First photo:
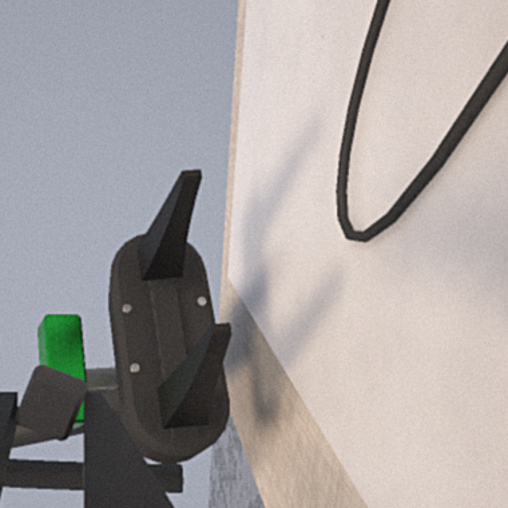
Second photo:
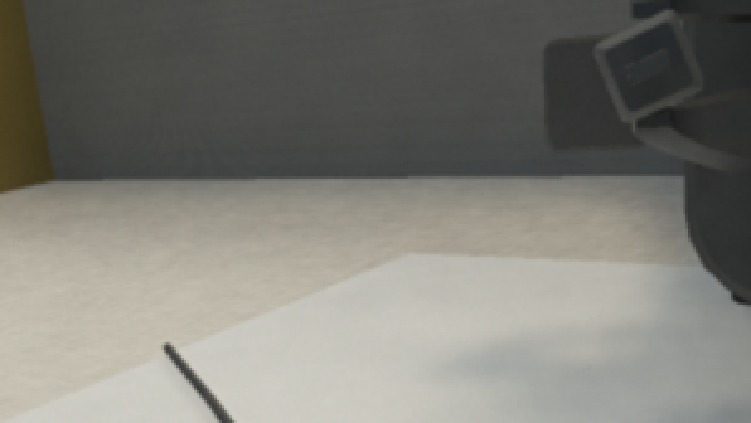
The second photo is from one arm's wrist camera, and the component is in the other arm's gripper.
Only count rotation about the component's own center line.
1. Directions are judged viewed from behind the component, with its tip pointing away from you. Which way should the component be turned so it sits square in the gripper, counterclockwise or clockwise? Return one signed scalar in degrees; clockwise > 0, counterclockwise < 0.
-20.8
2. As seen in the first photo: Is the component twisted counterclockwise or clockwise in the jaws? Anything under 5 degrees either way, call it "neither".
Clockwise
